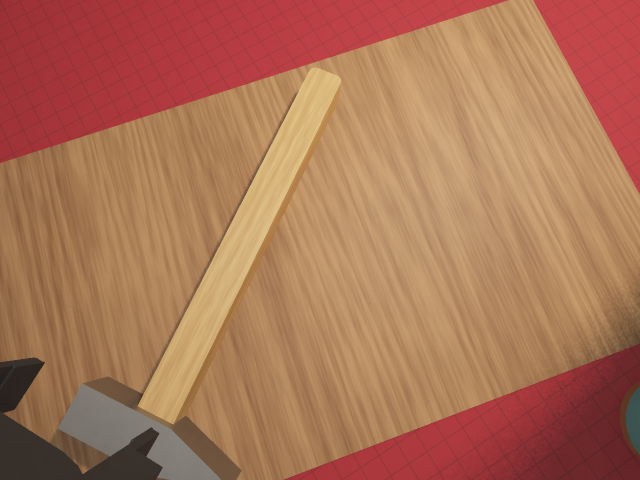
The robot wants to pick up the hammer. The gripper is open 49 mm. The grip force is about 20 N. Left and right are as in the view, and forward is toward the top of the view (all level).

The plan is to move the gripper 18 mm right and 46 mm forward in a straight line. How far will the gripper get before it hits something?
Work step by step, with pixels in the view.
Path of the gripper's tip: (82, 418) to (141, 295)
Height above the table: 96 mm to 96 mm
Nothing is in the way.
Answer: All the way
